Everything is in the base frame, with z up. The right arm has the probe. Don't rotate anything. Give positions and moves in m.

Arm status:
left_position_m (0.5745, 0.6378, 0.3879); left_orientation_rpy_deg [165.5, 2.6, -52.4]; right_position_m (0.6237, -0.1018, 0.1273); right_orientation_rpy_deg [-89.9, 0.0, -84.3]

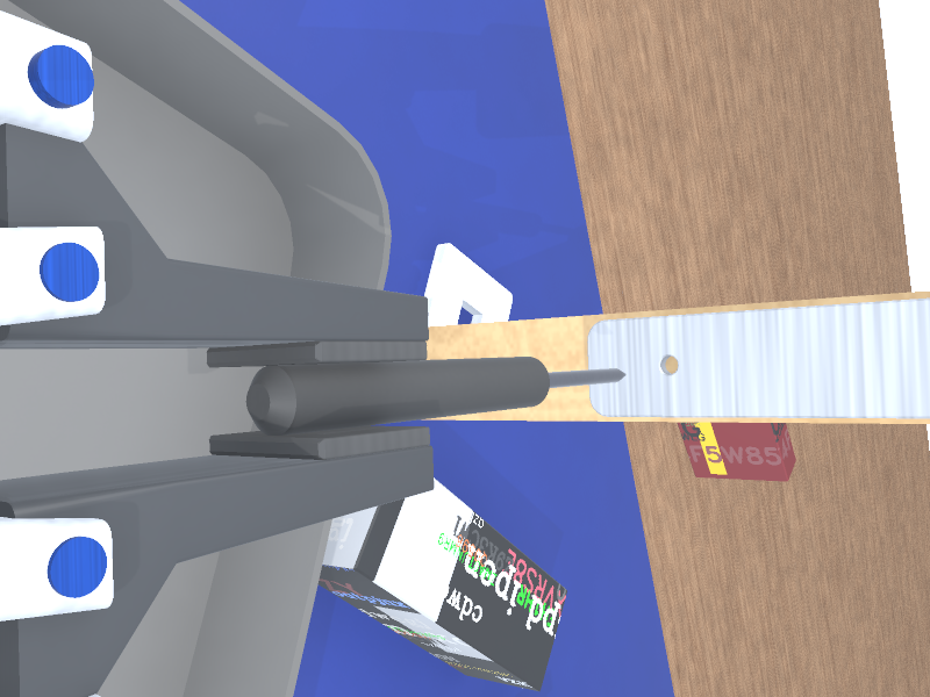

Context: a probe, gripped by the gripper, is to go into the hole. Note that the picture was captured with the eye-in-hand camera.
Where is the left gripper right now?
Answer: (0.5745, 0.6378, 0.3879)
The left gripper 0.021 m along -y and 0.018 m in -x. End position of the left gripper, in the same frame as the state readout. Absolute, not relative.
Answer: (0.5565, 0.6168, 0.3879)
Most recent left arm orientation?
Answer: [165.5, 2.6, -52.4]
